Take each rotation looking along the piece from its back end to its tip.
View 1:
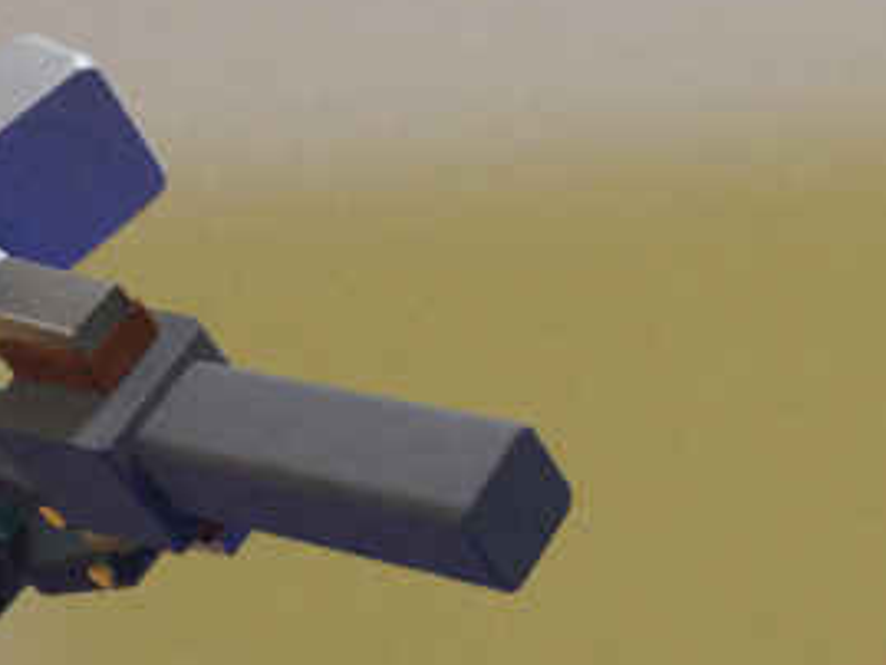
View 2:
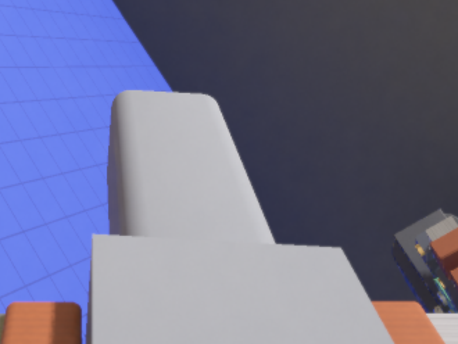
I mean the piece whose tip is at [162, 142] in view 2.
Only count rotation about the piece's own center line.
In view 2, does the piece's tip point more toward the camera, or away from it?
Away

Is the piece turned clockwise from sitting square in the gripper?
Yes
